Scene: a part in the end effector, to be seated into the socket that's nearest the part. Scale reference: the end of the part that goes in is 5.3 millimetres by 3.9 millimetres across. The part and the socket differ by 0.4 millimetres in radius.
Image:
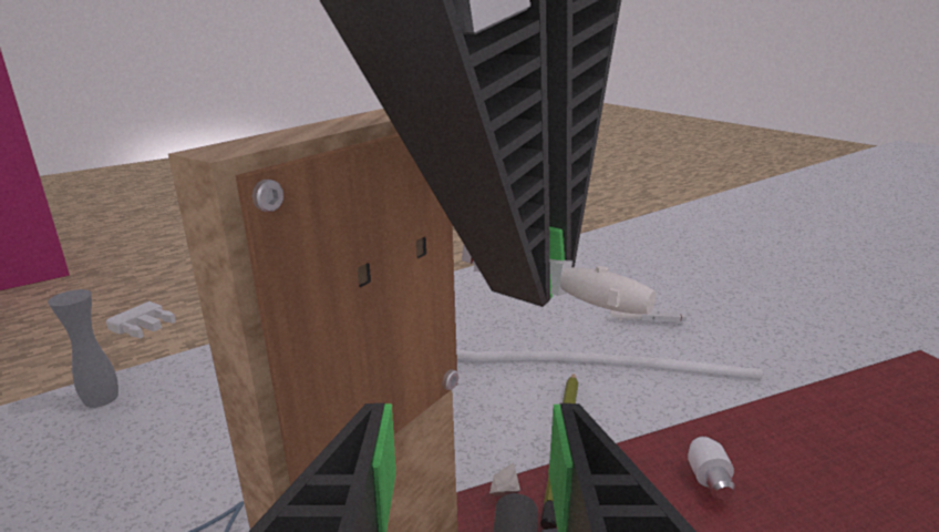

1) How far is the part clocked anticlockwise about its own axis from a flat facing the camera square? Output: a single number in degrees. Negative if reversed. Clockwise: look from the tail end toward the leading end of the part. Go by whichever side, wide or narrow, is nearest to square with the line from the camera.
16

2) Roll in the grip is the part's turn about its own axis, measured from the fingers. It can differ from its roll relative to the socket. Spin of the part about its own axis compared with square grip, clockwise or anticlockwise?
Clockwise

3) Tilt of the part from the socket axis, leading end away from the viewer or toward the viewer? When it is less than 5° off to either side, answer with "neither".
neither

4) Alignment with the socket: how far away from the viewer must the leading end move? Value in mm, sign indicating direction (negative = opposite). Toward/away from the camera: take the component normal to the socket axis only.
-4

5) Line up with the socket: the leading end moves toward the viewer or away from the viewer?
Toward

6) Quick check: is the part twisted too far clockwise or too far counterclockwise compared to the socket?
clockwise

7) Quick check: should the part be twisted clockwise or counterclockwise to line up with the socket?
counterclockwise

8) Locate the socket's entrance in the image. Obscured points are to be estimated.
(421, 247)

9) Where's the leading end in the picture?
(466, 251)

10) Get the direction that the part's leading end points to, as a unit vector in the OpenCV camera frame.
[-0.79, -0.23, 0.57]

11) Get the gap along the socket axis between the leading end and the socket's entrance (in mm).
13

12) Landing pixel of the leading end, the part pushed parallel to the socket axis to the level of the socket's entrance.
(431, 242)

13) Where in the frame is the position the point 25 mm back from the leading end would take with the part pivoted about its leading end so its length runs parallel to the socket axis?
(541, 270)

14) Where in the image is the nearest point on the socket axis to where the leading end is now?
(456, 256)

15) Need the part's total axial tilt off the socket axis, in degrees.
2
